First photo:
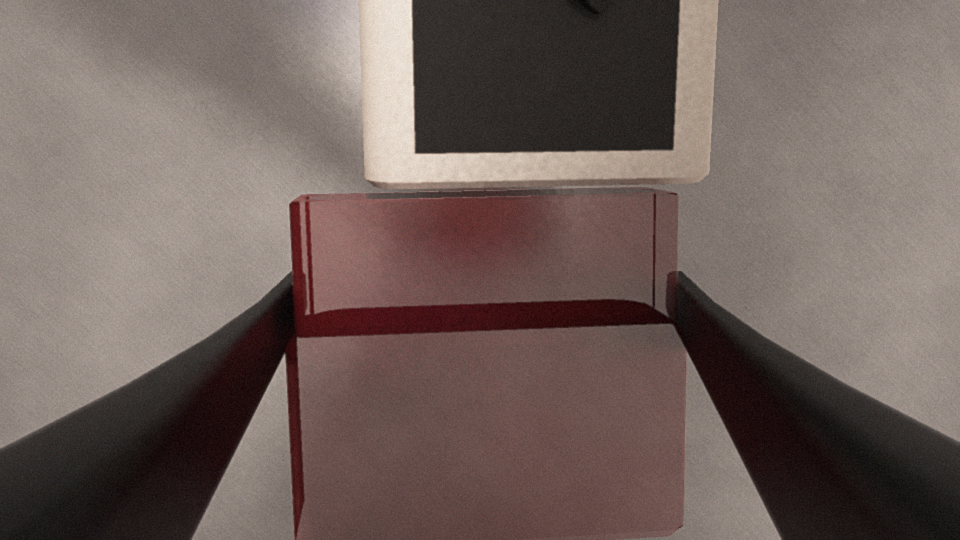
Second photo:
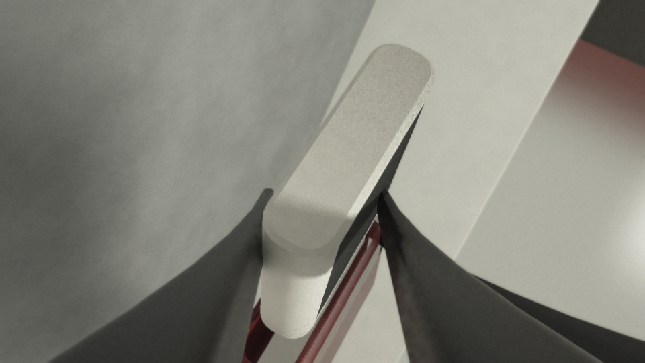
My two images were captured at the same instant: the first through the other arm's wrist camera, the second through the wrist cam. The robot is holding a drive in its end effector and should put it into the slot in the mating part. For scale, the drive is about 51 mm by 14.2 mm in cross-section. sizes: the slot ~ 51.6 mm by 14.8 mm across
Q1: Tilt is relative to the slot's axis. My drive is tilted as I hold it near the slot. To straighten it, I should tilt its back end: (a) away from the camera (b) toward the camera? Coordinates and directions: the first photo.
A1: a

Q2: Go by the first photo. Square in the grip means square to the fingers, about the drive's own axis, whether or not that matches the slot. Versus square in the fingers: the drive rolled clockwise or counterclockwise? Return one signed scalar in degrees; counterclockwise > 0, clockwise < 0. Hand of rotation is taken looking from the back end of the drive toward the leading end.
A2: -29

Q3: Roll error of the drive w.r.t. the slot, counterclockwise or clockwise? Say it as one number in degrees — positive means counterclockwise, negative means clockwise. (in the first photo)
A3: 0

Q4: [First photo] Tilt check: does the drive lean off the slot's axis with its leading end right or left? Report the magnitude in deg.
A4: 1 degree left

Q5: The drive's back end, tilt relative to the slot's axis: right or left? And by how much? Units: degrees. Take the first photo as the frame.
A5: 1 degree right

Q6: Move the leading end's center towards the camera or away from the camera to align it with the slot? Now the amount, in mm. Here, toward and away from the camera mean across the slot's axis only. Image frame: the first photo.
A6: 1.1 mm towards

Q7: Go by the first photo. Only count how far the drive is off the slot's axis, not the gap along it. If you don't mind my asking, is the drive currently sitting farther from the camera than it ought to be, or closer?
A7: farther
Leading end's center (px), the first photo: (537, 180)
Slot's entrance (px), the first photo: (482, 193)
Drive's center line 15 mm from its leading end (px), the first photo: (538, 77)
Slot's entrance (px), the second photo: (309, 280)
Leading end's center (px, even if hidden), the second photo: (325, 252)
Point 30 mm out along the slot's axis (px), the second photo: (309, 231)
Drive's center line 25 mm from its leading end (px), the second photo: (335, 213)
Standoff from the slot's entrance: 1.7 mm
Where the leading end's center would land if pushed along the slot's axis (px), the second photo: (325, 255)
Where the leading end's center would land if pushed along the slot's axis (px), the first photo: (537, 192)
